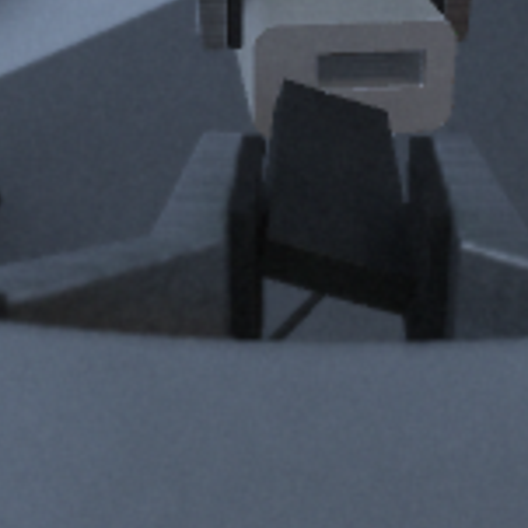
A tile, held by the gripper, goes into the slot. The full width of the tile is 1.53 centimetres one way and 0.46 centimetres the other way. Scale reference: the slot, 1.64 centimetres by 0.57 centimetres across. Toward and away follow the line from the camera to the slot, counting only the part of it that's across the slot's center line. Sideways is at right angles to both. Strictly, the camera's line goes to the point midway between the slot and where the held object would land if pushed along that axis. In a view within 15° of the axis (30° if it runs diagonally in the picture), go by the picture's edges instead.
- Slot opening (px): [370, 70]
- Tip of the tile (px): [330, 108]
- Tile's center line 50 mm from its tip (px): [336, 271]
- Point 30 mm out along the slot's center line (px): [419, 160]
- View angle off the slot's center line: 25 deg
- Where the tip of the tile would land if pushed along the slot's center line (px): [322, 88]
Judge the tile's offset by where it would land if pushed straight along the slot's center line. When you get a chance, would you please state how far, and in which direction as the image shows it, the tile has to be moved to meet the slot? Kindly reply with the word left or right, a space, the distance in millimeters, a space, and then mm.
right 7.6 mm
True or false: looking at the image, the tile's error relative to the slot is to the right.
False
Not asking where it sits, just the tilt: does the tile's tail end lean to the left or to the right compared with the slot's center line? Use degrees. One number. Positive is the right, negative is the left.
-6
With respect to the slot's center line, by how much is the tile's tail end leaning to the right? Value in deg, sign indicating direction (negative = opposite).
-6
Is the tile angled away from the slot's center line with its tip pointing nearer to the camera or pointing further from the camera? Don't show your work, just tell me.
Further
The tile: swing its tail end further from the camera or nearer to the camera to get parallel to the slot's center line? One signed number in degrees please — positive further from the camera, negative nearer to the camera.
9
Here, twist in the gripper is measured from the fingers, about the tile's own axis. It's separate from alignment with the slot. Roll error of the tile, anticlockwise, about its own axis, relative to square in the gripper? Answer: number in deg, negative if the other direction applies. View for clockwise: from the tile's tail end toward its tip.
-18
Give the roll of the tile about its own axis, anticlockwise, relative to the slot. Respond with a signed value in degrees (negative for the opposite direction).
-18
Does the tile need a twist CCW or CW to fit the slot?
It needs an 18° twist CCW.
